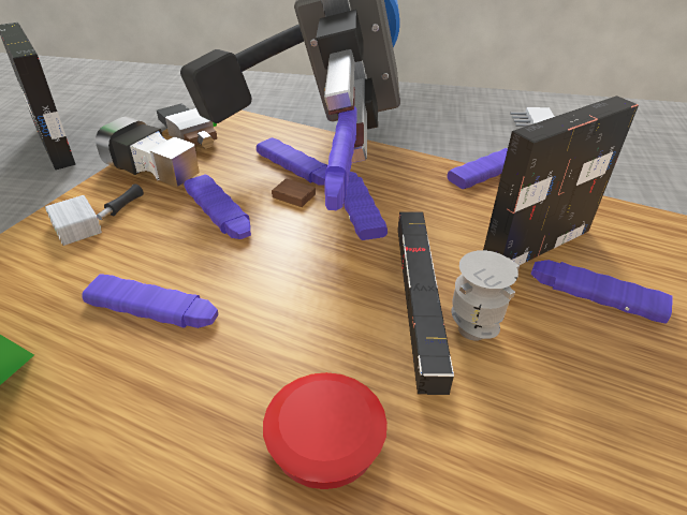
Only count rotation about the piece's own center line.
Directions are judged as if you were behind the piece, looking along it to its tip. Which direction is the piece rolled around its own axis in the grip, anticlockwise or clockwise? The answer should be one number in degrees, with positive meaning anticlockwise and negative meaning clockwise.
15
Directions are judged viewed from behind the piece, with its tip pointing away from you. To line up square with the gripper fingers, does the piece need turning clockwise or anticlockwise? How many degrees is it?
Clockwise, 15°
